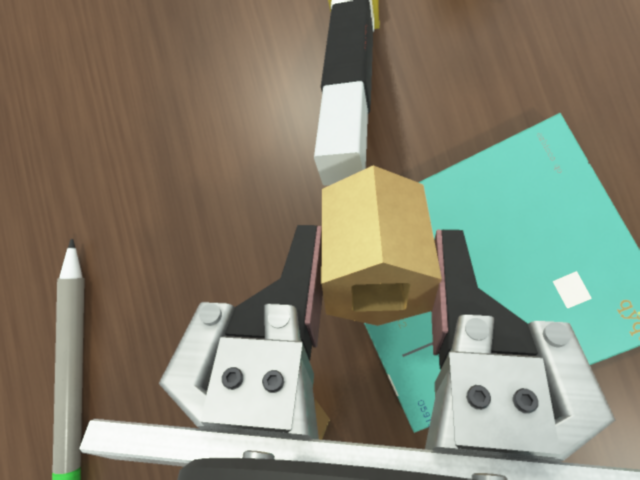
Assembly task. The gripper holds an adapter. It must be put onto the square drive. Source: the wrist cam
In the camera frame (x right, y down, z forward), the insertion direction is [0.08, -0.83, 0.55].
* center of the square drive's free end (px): (340, 169)
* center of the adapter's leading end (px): (371, 205)
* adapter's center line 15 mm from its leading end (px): (375, 249)
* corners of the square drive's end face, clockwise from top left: (313, 156), (359, 151), (365, 182), (323, 185)
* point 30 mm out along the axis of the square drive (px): (332, 261)
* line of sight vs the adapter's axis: 49 deg
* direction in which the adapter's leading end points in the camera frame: [0.00, -0.80, 0.60]
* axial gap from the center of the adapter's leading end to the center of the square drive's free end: 10 mm
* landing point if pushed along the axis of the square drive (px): (372, 177)

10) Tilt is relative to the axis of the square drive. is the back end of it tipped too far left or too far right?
right

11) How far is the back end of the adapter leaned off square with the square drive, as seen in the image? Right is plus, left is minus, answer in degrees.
5°

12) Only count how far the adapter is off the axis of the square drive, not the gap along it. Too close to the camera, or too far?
Too far.

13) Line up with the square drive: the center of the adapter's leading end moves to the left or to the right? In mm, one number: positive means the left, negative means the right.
9

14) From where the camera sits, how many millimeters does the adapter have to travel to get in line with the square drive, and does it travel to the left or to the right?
9 mm, to the left

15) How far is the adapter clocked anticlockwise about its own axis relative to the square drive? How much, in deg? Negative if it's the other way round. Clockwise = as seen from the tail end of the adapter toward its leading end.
-8

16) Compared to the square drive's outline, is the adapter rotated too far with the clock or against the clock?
with

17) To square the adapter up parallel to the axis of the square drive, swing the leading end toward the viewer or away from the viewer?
toward
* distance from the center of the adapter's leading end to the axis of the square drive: 10 mm
